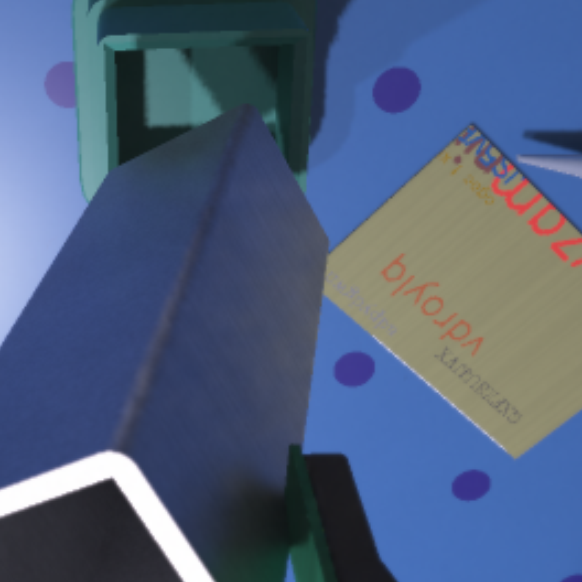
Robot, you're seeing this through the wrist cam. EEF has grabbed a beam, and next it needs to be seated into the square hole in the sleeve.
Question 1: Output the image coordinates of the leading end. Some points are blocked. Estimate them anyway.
[216, 211]
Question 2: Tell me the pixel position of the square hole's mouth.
[204, 136]
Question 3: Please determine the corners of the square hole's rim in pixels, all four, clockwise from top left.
[114, 53], [296, 46], [287, 213], [119, 219]
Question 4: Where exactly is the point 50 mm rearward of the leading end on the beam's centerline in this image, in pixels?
[162, 361]
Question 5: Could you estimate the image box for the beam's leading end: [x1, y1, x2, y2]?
[101, 99, 334, 311]
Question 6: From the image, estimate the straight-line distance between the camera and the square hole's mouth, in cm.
19.9 cm
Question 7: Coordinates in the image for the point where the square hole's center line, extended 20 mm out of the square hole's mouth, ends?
[214, 176]
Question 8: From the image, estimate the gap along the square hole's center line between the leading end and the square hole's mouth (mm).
16 mm
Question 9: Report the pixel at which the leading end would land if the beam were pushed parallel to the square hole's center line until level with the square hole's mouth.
[208, 178]
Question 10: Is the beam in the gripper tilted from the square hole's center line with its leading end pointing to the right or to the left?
right
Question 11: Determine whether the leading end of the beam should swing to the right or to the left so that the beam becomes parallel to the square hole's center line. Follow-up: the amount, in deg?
left, 13°
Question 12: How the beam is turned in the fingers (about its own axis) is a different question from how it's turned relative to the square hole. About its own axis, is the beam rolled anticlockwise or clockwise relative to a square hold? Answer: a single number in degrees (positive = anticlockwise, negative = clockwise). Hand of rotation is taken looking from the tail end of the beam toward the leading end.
32
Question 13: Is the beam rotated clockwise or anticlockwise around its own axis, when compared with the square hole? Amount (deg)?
anticlockwise, 30°
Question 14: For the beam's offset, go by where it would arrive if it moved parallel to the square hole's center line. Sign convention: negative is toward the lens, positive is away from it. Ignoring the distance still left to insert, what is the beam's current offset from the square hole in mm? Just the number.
8
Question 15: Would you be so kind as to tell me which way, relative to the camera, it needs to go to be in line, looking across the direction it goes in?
Toward the camera
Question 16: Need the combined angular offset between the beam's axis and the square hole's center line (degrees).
14°
